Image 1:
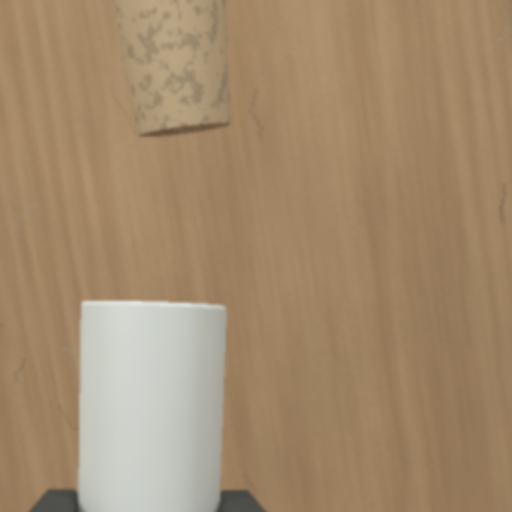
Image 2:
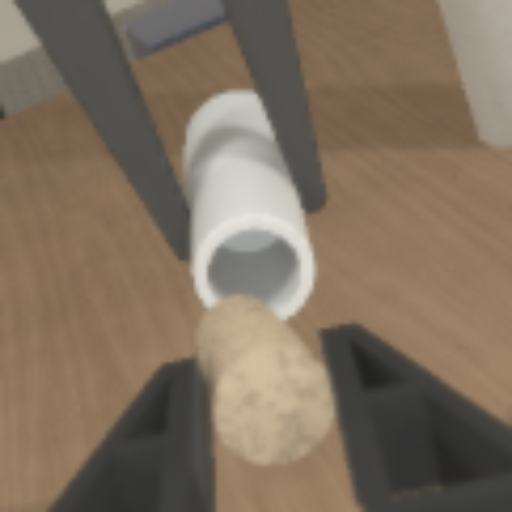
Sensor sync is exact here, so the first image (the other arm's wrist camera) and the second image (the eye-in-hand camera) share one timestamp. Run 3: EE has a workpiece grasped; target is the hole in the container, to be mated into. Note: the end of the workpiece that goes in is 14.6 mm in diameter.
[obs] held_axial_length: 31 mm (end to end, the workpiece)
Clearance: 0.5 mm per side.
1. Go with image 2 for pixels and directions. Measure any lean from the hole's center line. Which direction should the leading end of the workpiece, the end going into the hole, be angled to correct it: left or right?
right

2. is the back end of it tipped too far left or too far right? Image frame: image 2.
right

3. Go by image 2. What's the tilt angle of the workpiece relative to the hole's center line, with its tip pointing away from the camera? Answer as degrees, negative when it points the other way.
7

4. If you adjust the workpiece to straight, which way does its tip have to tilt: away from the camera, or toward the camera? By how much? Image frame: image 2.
Toward the camera, 7 degrees

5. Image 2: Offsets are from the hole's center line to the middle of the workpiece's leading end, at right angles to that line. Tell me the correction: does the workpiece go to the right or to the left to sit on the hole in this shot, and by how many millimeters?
To the right, 3.4 millimeters
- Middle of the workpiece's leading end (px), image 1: (184, 130)
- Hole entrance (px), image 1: (154, 303)
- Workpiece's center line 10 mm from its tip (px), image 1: (174, 49)
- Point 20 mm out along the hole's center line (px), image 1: (157, 151)
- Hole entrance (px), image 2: (254, 273)
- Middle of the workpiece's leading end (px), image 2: (238, 336)
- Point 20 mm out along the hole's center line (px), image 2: (260, 322)
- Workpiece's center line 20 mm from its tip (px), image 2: (260, 379)
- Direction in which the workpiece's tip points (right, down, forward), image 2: [-0.09, -0.26, 0.96]
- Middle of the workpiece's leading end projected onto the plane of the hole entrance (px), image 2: (233, 278)
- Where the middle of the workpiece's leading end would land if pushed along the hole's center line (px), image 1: (179, 304)

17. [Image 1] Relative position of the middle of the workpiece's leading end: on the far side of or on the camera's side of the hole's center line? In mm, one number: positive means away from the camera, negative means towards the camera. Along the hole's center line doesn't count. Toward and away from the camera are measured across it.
-0.4
